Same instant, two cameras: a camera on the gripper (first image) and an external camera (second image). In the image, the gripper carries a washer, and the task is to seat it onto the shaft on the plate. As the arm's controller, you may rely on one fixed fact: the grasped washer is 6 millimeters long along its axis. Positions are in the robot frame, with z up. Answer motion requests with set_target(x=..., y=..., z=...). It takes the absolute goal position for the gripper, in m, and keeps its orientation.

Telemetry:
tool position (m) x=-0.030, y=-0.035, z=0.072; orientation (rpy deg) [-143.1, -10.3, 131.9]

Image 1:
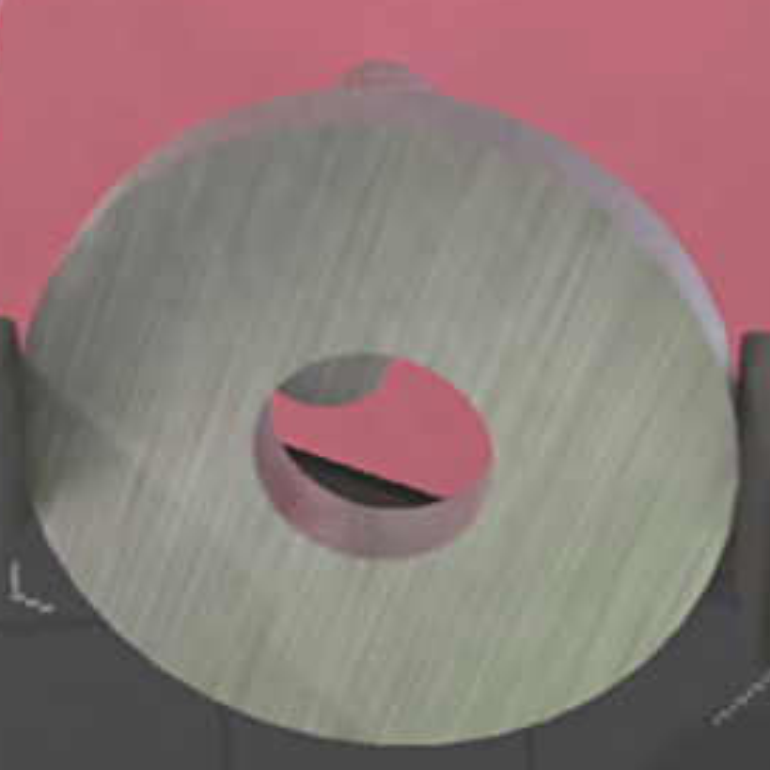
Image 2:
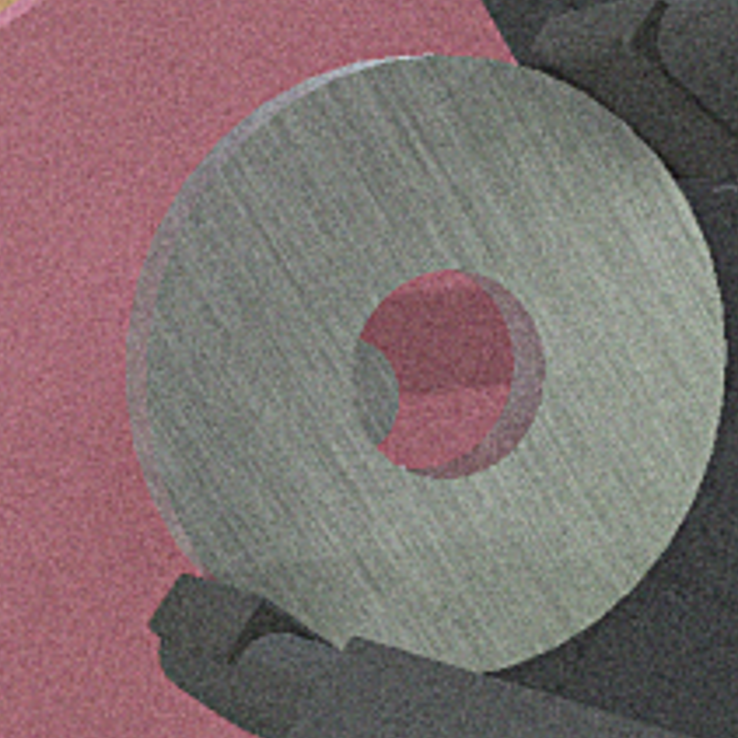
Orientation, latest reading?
[-143.1, -10.3, 131.9]
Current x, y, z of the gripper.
x=-0.030, y=-0.035, z=0.072
